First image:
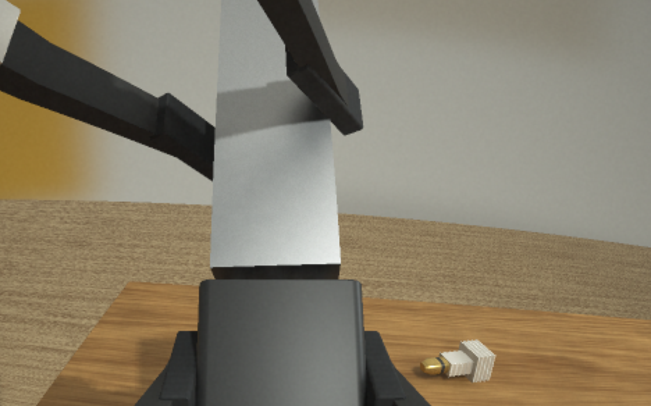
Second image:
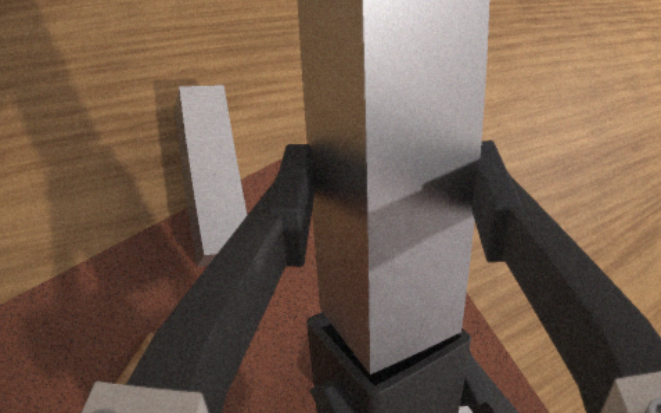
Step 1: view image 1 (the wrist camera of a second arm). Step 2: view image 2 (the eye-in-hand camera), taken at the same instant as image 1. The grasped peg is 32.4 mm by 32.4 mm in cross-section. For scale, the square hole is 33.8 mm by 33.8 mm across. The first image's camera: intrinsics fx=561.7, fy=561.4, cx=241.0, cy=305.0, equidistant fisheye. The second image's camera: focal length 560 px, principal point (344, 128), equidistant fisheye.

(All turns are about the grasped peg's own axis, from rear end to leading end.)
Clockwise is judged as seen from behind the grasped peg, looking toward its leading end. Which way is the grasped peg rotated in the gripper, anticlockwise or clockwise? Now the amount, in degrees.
anticlockwise, 30°
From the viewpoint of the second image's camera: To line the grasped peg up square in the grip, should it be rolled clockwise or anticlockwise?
clockwise
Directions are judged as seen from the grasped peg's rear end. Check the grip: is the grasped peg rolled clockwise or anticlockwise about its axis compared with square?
anticlockwise
